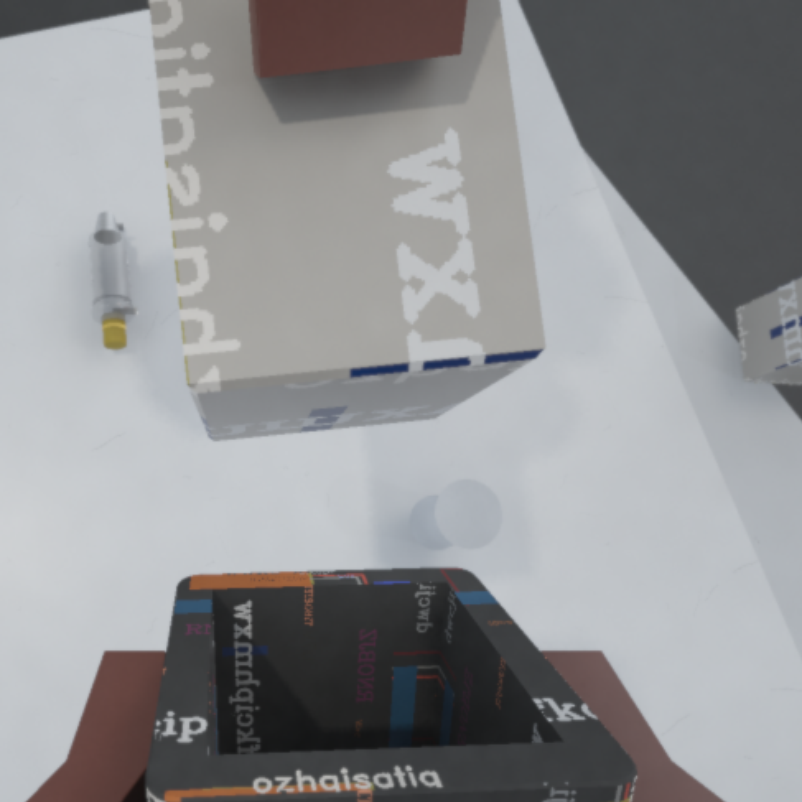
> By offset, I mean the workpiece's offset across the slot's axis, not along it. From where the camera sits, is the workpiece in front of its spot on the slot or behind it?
behind
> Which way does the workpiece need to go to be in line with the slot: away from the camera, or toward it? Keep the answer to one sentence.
It needs to go toward the camera.
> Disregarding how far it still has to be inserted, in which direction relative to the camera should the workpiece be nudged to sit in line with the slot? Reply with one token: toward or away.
toward
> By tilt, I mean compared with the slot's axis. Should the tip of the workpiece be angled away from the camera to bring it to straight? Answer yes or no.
yes
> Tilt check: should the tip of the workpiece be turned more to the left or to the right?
left
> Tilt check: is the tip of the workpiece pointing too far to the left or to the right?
right
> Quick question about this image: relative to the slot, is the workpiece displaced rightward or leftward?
It's displaced leftward.
